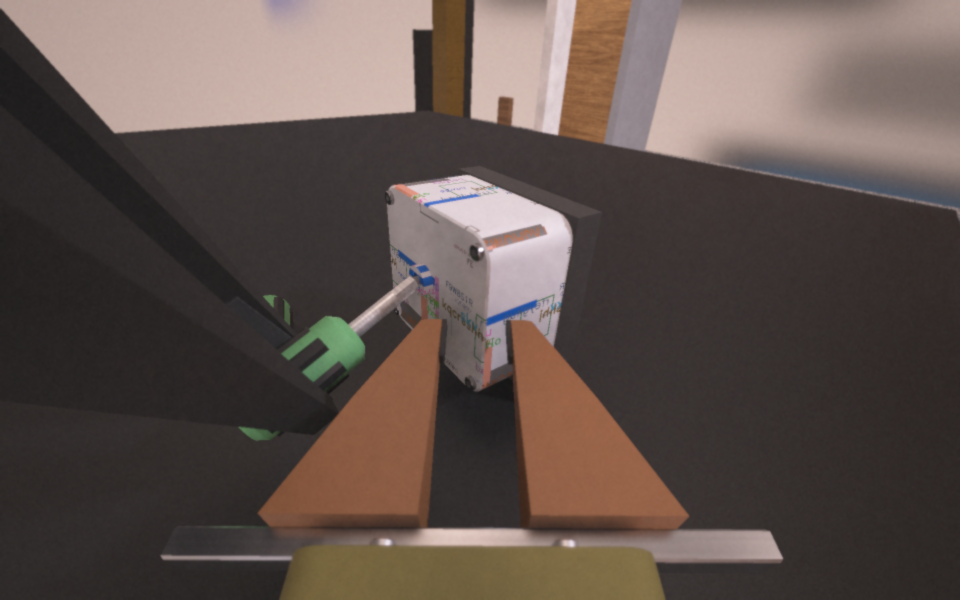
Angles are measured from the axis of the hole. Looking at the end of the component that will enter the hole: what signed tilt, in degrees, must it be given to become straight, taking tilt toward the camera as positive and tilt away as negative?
-2.6°
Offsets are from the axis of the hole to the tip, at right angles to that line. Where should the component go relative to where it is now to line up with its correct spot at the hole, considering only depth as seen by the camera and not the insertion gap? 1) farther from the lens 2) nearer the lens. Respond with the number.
1
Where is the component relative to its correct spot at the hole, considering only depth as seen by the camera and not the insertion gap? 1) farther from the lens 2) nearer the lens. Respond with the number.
2
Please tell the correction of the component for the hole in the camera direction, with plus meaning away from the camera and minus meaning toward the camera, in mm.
+3.5 mm
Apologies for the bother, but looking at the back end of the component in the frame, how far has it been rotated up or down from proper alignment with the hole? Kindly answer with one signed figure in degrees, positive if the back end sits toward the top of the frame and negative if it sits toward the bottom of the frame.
-21.8°
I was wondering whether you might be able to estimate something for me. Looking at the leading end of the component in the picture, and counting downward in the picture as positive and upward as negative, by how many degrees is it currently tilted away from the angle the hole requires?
-21.8°
